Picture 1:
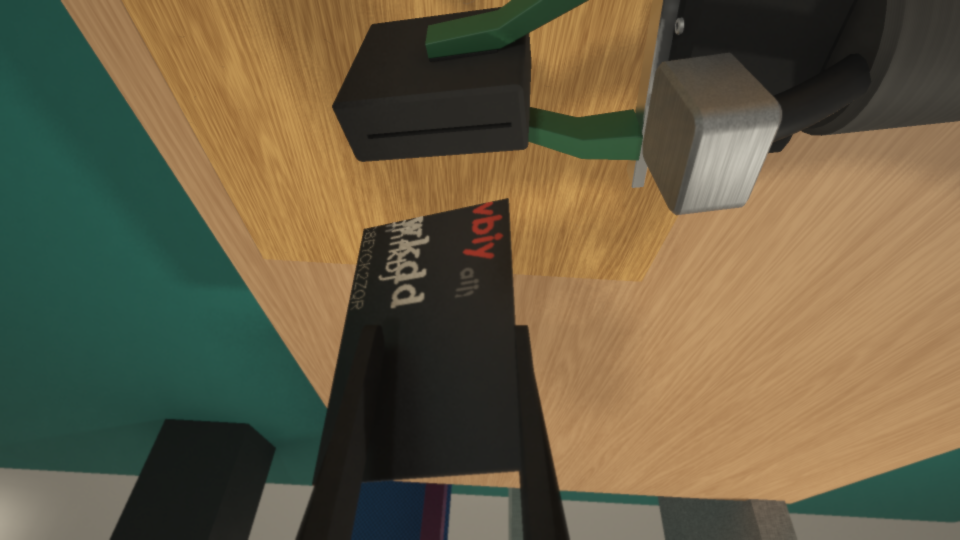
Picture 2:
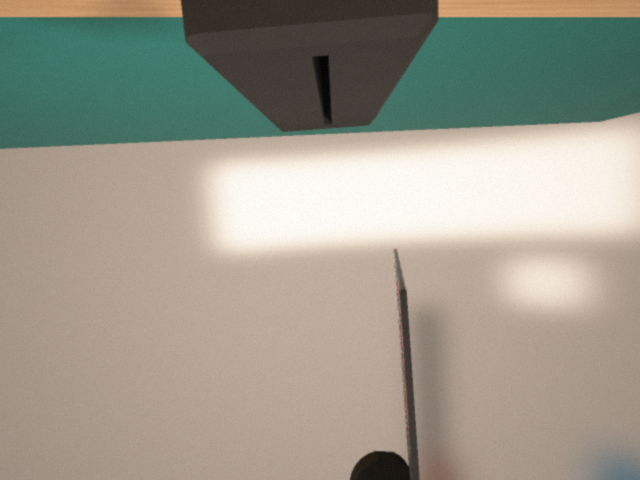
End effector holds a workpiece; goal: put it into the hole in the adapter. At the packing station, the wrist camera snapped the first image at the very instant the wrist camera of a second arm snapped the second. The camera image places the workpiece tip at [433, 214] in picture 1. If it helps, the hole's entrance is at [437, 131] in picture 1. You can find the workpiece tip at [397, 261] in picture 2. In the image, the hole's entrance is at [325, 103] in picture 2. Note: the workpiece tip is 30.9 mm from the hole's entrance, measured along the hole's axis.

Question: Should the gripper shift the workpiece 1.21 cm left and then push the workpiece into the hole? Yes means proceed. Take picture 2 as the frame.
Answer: No. Tilt the workpiece's rear end 4.9° to the far side, pivoting on its leading end. Twist it 7.4° clockwise, as seen from its rear end. Then make that move, and slide it straight in.

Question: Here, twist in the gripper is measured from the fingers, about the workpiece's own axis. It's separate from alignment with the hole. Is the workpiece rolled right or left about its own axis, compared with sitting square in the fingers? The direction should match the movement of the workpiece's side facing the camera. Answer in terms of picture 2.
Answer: left
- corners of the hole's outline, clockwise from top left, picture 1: [367, 134], [510, 122], [510, 127], [369, 139]
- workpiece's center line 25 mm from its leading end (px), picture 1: [428, 271]
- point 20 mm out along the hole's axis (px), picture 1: [428, 166]
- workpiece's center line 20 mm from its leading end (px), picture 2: [404, 361]
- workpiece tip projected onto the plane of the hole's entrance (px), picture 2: [391, 97]
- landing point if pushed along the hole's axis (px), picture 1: [445, 156]

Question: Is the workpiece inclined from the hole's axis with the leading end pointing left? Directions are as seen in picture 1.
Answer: yes

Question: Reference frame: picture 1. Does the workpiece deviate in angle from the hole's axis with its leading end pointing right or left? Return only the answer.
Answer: left
